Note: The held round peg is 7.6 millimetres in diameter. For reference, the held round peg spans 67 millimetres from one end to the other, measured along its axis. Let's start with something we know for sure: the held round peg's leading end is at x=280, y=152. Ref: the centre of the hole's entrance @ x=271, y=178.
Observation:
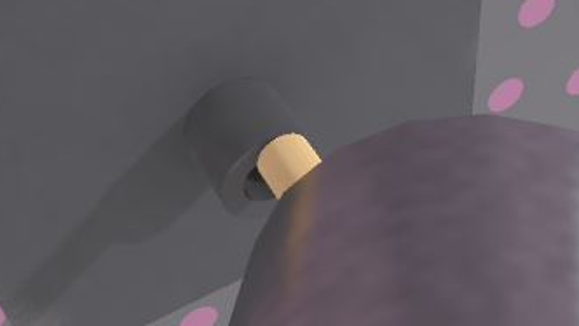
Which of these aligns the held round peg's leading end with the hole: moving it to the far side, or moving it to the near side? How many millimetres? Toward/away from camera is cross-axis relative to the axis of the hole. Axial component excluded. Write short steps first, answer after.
Tip at x=280, y=152, hole at x=271, y=178
Gap along the axis ≈ 0.2 mm
Pushed straight in, it lands at x=279, y=151
Its miss has a component of 17.1 px to the near side
Scale that way ≈ 4.58 px/mm
Offset = 17.1 / 4.58 = 3.7 mm
Final answer: 3.7 mm to the far side
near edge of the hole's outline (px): x=259, y=162
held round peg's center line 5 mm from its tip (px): x=297, y=176
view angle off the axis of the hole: 52 degrees
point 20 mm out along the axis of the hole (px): x=340, y=280
